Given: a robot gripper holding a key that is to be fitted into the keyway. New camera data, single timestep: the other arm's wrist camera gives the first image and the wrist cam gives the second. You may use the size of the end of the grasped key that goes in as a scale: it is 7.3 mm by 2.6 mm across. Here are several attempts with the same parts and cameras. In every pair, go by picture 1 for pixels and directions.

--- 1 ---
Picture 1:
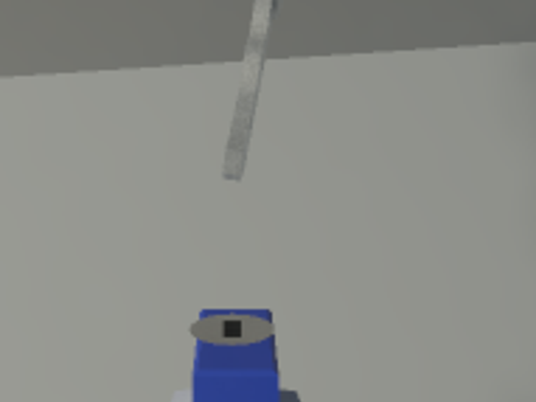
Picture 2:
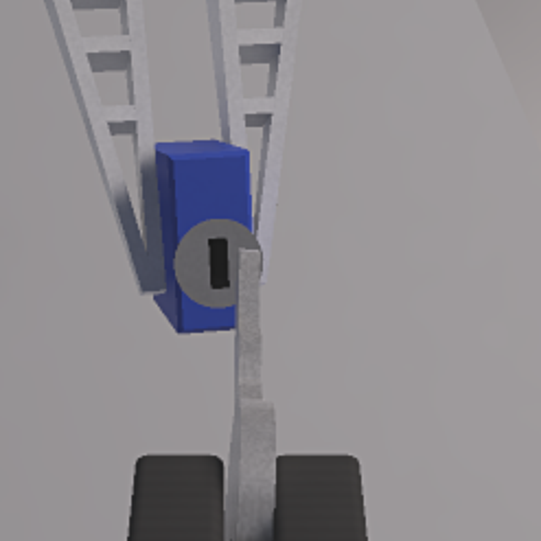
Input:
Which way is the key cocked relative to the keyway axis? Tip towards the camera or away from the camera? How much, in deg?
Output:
Towards, 32 degrees

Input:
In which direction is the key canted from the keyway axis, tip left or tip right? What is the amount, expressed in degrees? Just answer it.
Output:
Left, 10 degrees

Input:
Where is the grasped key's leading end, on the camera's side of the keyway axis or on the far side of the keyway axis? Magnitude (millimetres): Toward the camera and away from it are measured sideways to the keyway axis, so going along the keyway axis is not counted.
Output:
Camera's side, 4.3 mm

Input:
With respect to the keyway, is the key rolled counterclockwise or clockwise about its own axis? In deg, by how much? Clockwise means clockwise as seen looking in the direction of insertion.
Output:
Clockwise, 5 degrees
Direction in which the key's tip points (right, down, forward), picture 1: [-0.18, 0.89, -0.42]
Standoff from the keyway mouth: 25.0 mm

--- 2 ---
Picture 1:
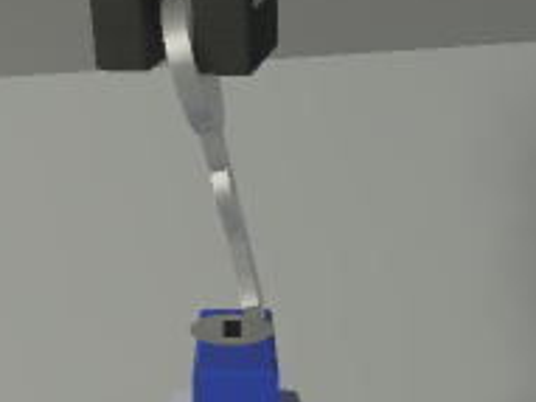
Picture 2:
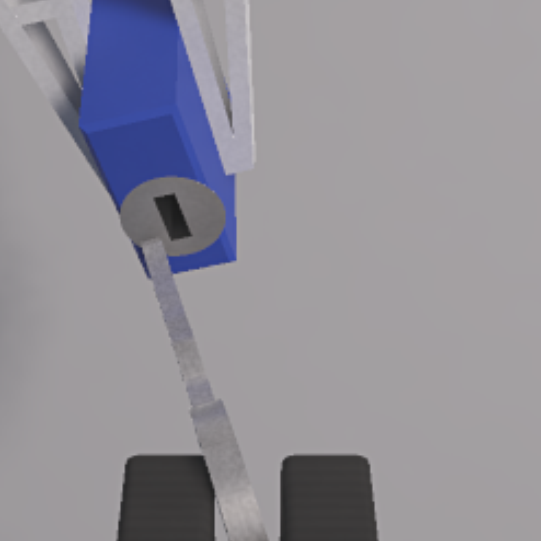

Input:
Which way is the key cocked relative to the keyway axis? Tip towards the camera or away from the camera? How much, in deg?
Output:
Towards, 4 degrees

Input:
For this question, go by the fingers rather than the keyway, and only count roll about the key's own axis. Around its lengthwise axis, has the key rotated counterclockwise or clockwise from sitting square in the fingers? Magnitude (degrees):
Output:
Counterclockwise, 9 degrees

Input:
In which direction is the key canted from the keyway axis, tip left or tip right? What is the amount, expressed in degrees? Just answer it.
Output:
Right, 14 degrees

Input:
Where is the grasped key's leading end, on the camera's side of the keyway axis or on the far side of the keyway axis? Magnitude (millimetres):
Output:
Far side, 3.5 mm

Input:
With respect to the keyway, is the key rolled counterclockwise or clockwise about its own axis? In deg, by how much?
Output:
Clockwise, 6 degrees
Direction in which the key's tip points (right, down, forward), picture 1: [0.23, 0.97, 0.04]
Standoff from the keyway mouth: 0.5 mm

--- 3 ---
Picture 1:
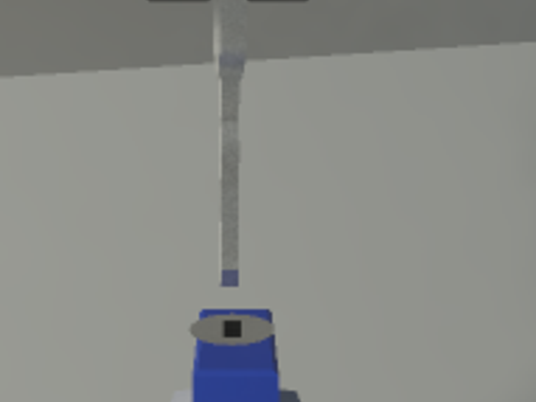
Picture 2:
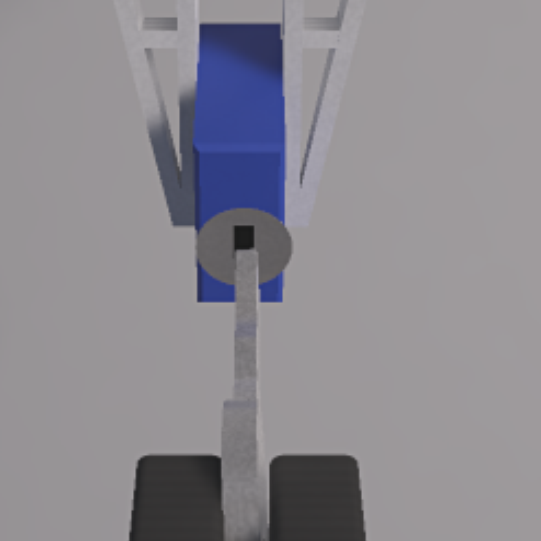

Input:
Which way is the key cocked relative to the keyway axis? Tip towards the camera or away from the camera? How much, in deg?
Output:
Towards, 3 degrees

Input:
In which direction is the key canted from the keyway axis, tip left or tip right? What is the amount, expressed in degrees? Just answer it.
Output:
0 degrees

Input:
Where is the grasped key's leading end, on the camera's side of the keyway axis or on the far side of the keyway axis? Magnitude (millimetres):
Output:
Camera's side, 5.3 mm

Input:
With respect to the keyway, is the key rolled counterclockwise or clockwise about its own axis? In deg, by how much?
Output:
Counterclockwise, 4 degrees
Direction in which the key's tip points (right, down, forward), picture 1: [0.00, 1.00, 0.07]
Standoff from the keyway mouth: 8.9 mm

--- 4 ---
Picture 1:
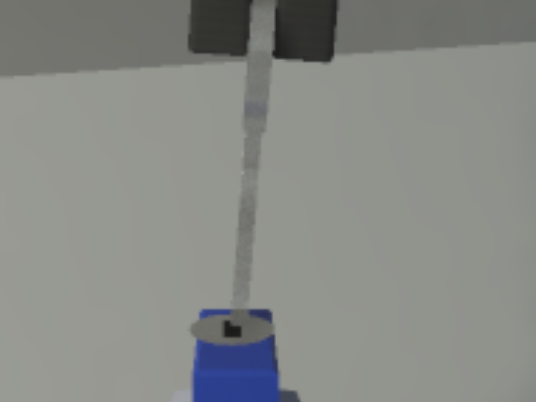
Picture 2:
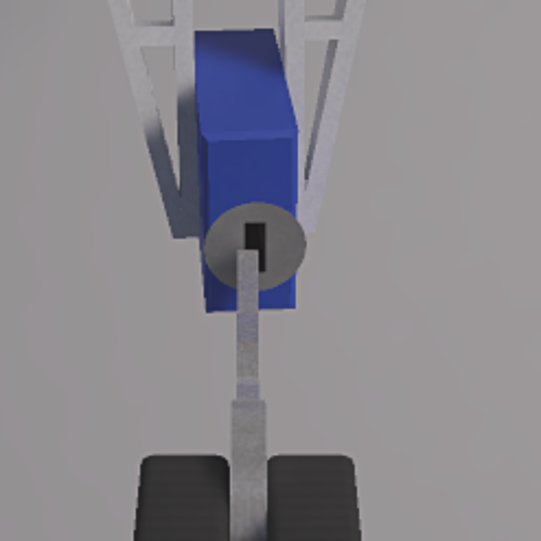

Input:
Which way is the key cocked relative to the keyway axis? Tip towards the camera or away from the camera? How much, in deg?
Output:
Towards, 9 degrees

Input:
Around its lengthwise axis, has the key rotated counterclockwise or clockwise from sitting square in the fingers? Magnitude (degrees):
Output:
Clockwise, 1 degree

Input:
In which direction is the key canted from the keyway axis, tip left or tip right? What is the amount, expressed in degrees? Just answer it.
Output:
Left, 4 degrees

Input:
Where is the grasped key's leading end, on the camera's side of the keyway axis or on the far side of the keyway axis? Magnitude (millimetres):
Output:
Far side, 1.0 mm

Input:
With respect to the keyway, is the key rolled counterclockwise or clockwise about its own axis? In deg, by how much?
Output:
Clockwise, 1 degree
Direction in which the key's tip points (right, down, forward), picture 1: [-0.08, 1.00, -0.03]
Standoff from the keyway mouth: 0.4 mm

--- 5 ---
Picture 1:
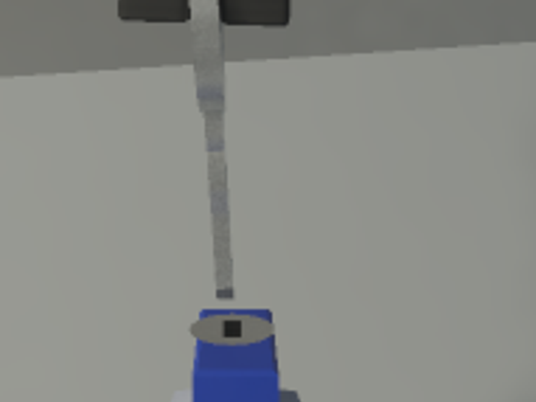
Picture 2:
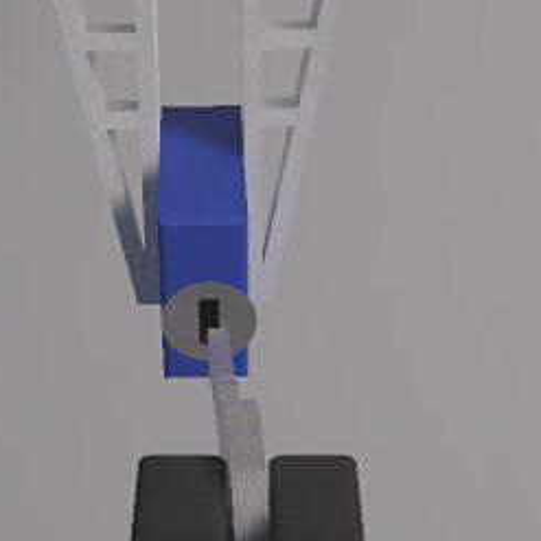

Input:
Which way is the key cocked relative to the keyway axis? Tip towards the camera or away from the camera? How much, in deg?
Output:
Away, 11 degrees

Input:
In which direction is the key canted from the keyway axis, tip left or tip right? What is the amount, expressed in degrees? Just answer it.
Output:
Right, 3 degrees

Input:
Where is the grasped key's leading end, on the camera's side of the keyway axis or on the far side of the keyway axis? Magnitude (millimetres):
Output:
Camera's side, 0.9 mm

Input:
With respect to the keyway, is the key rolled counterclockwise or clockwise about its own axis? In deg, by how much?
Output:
0 degrees
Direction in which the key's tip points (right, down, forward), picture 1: [0.05, 0.95, 0.30]
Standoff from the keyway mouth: 5.6 mm
